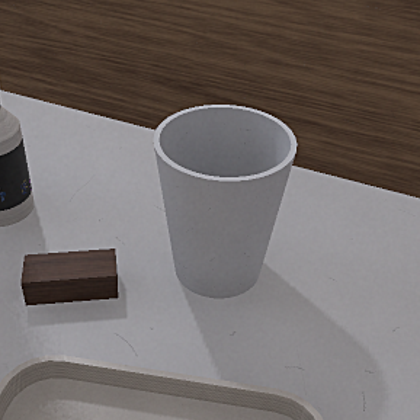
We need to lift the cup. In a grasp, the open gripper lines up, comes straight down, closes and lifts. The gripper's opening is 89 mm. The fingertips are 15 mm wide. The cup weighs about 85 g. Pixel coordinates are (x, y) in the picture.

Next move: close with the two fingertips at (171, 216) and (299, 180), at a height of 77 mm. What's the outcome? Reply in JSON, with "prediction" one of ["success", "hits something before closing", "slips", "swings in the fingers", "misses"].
{"prediction": "success"}
